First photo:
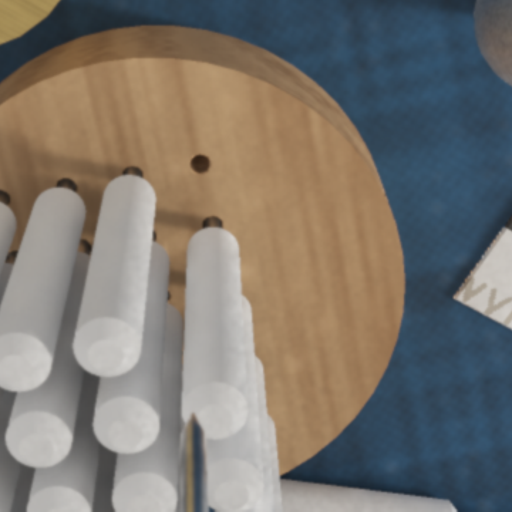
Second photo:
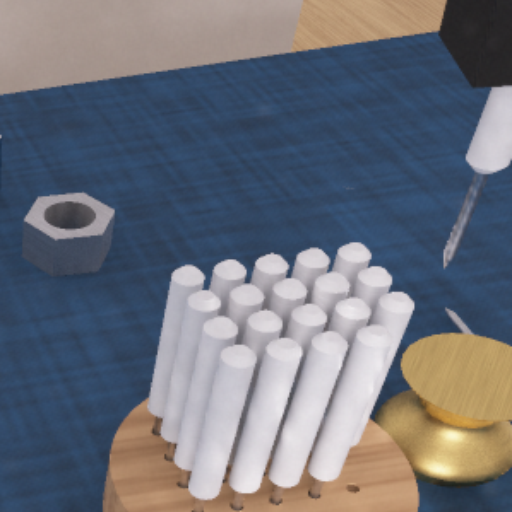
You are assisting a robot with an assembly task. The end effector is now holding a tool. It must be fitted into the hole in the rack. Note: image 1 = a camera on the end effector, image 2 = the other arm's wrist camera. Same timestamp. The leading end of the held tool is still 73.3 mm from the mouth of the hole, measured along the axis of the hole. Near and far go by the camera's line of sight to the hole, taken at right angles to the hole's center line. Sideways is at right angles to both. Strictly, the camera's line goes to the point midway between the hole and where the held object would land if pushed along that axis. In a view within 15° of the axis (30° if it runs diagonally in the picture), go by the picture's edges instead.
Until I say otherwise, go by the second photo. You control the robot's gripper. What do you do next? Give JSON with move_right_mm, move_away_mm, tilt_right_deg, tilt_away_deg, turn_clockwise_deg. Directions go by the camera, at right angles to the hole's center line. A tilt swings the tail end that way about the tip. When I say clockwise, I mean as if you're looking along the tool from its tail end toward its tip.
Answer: {"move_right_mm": 0.4, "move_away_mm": -0.3, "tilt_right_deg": 1, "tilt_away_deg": 2, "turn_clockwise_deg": 0}
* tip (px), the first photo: (192, 413)
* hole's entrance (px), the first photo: (200, 164)
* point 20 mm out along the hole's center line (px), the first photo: (199, 213)
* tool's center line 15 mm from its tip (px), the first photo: (194, 503)
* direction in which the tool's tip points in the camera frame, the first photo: [-0.01, -0.34, 0.94]
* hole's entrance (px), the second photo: (352, 487)
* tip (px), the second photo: (444, 268)
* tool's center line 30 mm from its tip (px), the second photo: (492, 147)
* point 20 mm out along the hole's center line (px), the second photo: (374, 437)
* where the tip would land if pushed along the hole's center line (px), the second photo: (351, 486)
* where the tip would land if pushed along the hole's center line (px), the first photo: (197, 165)
